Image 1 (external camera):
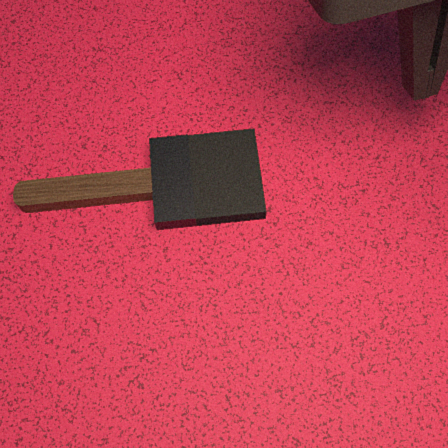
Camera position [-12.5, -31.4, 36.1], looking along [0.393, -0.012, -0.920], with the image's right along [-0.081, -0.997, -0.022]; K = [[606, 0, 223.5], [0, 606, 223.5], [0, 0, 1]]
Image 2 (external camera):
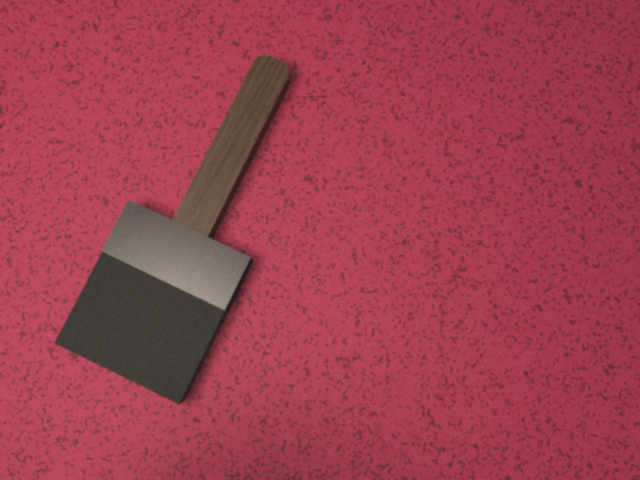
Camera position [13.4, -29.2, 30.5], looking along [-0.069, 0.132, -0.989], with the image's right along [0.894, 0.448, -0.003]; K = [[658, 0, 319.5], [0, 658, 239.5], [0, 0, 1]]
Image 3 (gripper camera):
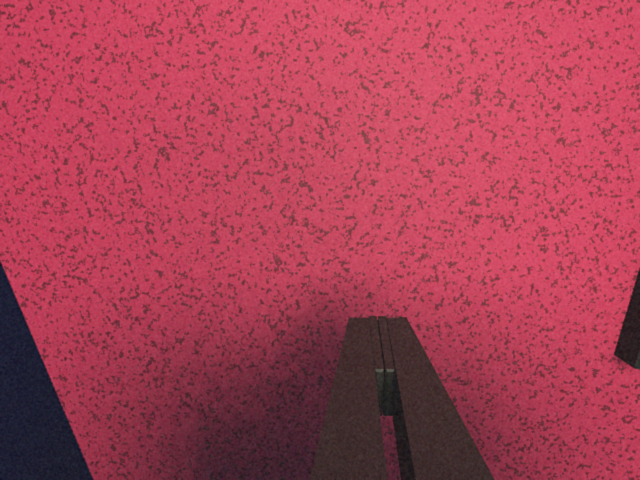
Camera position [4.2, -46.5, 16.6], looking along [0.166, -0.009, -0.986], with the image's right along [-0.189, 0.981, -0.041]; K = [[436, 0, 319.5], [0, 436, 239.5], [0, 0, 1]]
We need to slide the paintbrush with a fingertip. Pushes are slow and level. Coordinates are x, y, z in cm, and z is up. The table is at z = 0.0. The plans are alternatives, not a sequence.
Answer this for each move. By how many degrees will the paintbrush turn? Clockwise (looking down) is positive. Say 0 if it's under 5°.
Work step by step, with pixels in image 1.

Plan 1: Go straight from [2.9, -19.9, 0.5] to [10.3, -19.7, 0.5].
Center of mass: [166, 182]
Path: [36, 235] to [38, 136]
Looking along the push, its line passes 8.5 cm left of the center of mass.
Pushing on the left turns it clockwise.
Answer: 33

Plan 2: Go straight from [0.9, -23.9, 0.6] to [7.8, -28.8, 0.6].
Center of mass: [166, 182]
Path: [98, 260] to [172, 156]
Looking along the push, its line passes 0.7 cm left of the center of mass.
Pushing on the left turns it clockwise.
Answer: 20

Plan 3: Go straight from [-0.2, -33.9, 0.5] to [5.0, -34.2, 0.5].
Center of mass: [166, 182]
Path: [259, 263] to [255, 188]
Looking along the push, its line passes 5.8 cm right of the center of mass.
Pushing on the right turns it counterclockwise.
Answer: -17
